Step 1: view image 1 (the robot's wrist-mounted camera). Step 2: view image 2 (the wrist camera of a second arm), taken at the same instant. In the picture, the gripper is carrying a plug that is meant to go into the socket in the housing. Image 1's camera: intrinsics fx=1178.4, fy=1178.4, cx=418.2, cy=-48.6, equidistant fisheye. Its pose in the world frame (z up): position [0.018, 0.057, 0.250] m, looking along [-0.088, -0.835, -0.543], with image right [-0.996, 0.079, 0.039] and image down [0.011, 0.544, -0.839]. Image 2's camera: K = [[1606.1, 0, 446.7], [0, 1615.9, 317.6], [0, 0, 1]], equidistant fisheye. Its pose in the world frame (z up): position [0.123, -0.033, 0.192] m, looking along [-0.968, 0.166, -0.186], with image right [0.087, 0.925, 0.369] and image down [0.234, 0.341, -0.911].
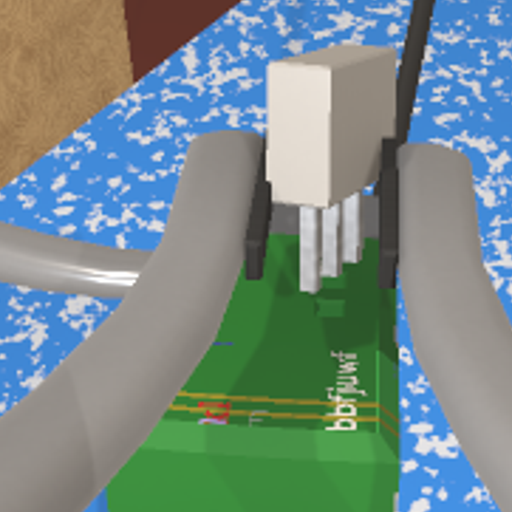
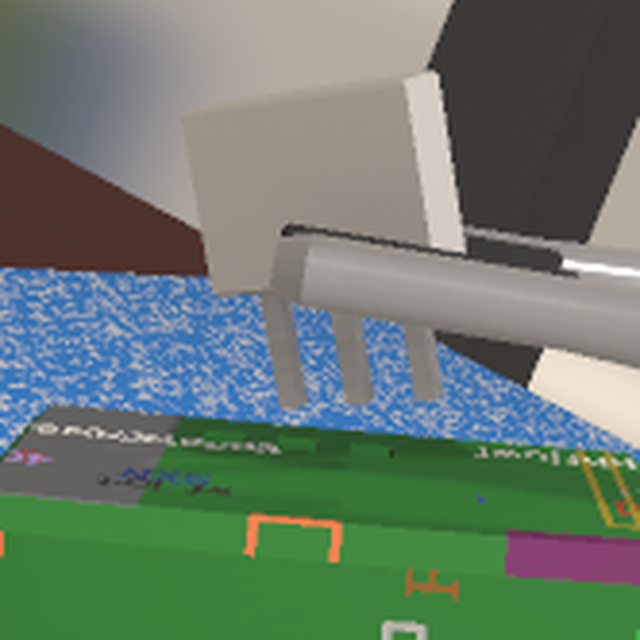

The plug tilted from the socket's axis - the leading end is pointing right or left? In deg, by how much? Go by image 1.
right, 1°
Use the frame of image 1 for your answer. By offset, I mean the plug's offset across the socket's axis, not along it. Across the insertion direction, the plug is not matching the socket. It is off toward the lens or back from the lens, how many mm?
Toward the lens, 4 mm.
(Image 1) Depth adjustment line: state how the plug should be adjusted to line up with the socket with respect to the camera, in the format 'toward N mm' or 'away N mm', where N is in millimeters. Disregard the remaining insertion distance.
away 4 mm
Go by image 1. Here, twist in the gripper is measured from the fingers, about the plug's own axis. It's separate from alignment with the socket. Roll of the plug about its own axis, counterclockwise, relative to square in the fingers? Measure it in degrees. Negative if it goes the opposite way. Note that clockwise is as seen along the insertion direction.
-22
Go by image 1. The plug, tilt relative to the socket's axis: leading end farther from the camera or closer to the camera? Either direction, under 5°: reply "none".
closer
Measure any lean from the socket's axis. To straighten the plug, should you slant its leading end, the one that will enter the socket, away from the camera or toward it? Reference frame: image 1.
away
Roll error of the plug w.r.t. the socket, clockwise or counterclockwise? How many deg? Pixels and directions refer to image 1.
clockwise, 21°
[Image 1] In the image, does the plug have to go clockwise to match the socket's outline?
No.
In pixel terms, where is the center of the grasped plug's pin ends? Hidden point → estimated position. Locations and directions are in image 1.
(332, 274)
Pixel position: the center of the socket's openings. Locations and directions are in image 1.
(331, 280)
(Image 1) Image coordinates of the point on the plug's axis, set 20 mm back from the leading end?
(335, 69)
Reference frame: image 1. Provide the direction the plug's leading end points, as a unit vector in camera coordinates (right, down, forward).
[-0.03, 1.00, 0.04]
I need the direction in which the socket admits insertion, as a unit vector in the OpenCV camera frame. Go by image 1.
[-0.06, 0.96, 0.28]
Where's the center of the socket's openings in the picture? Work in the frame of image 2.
(298, 444)
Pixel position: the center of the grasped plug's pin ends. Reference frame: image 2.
(360, 402)
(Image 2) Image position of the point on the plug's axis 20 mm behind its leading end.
(311, 111)
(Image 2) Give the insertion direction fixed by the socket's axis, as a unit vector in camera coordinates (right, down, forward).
[-0.09, 0.98, 0.18]
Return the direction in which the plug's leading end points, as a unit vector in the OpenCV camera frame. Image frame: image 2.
[0.15, 0.97, 0.21]
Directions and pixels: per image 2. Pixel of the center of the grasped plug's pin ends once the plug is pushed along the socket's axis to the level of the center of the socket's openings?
(357, 448)
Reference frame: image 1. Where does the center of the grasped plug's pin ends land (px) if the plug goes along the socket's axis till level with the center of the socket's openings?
(331, 302)
